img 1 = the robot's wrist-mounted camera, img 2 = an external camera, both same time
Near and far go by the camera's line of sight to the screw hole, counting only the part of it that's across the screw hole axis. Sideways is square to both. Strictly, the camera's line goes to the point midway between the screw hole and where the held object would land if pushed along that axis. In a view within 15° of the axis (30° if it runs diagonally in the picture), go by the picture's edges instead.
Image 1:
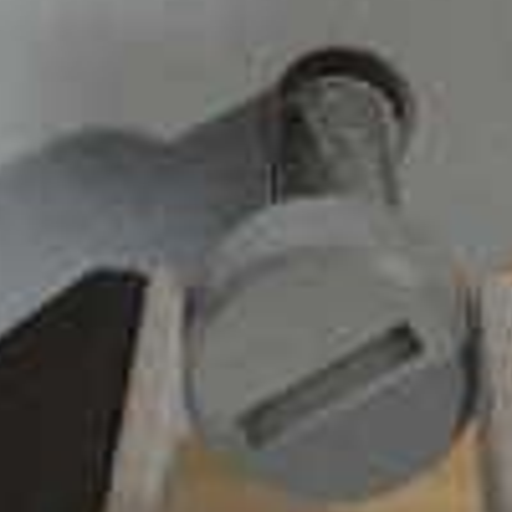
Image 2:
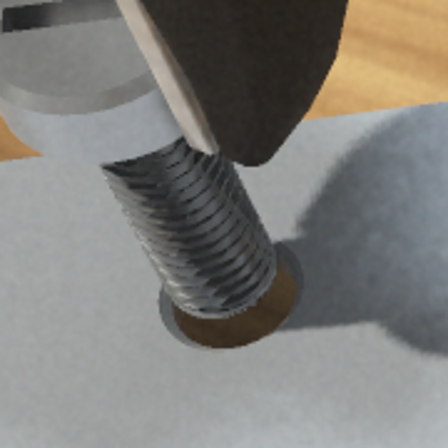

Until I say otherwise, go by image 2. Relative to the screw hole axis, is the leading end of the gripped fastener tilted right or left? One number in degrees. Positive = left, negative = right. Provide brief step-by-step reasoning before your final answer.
Leading end at (223, 274)
20 mm back along its center line: (132, 99)
If it were straight, that would be at (132, 98)
The difference has a component of 0.1 px right
At about 15.98 px/mm, that's 0.1 / 15.98 = 0.0 mm
Its back end leans asin(0.0 / 20) = 0° that way
Answer: 0
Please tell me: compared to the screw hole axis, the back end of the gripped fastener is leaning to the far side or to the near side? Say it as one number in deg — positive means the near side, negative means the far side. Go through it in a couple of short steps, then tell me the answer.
Leading end at (223, 274)
20 mm back along its center line: (132, 99)
If it were straight, that would be at (132, 98)
The difference has a component of 0.7 px to the near side
At about 11.79 px/mm, that's 0.7 / 11.79 = 0.1 mm
Its back end leans asin(0.1 / 20) = 0° that way
Answer: 0
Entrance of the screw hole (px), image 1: (336, 116)
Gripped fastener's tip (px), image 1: (337, 130)
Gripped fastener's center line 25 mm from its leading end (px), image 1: (330, 341)
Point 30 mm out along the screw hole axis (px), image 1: (330, 373)
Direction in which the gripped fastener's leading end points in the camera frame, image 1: [0.01, -0.28, 0.96]
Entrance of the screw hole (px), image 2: (231, 291)
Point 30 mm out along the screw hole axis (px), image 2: (91, 20)
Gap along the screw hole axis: 1.9 mm
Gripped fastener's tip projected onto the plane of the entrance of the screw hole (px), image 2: (231, 290)
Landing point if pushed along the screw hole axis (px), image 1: (337, 117)
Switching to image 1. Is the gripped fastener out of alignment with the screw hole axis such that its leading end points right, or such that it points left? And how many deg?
0 degrees
